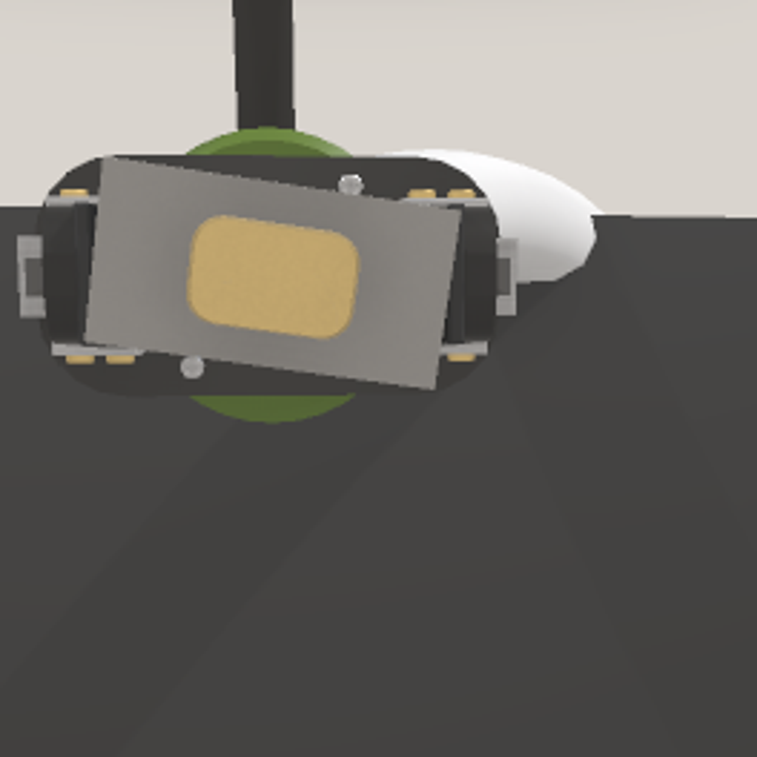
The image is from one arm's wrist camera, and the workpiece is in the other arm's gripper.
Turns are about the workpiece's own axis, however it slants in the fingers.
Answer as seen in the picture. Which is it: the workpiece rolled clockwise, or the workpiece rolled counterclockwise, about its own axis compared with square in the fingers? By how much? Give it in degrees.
8 degrees clockwise
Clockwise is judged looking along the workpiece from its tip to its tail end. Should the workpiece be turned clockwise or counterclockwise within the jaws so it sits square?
counterclockwise
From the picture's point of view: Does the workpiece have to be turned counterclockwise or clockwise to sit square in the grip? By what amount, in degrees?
8 degrees counterclockwise
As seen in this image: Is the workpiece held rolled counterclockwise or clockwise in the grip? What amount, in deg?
8 degrees clockwise
